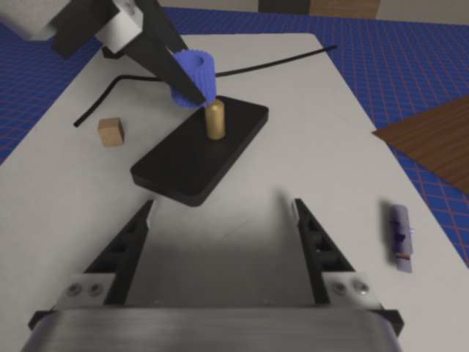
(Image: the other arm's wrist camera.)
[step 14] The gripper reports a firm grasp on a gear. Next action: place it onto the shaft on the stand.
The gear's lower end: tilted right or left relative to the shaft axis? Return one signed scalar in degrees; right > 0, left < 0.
1.7
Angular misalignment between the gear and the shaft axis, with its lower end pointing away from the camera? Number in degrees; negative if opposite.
8.1
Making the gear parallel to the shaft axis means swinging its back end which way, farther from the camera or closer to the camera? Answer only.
Farther
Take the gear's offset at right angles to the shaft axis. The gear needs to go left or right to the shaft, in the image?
Right
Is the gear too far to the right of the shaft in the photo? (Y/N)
N
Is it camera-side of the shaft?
Yes.
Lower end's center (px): (194, 94)
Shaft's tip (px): (213, 102)
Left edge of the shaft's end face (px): (207, 102)
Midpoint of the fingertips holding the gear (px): (199, 85)
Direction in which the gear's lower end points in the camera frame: [0.02, 0.63, 0.78]
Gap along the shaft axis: 8.2 mm
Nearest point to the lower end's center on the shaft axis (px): (213, 91)
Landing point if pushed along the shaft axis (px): (195, 105)
